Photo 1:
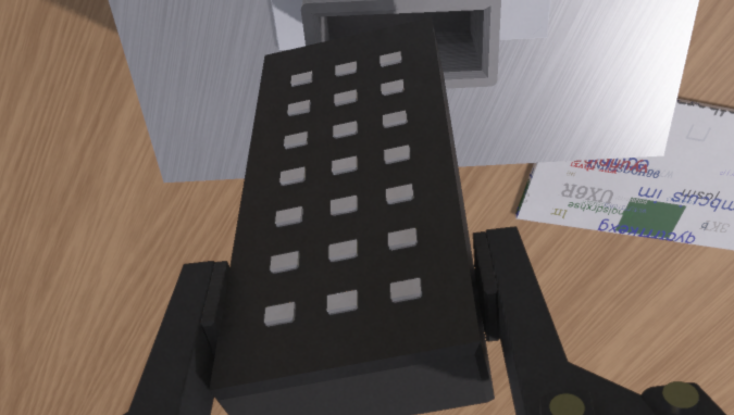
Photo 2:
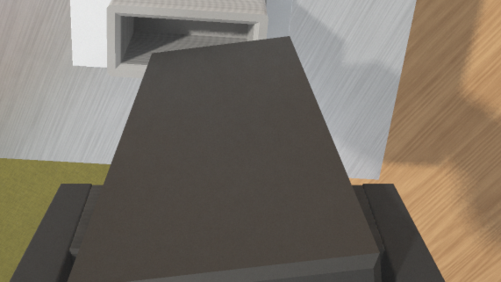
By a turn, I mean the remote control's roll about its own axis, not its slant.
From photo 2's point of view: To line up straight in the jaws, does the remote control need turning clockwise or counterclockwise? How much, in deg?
7 degrees clockwise
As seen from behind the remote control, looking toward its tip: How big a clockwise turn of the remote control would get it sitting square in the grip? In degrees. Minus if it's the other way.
7
